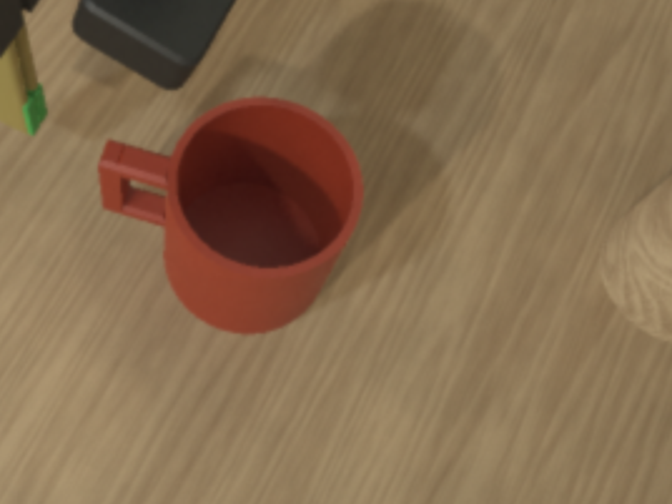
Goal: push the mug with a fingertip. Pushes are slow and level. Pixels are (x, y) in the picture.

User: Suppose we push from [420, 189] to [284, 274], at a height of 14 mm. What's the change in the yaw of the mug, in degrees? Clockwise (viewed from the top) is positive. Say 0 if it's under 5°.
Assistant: 27
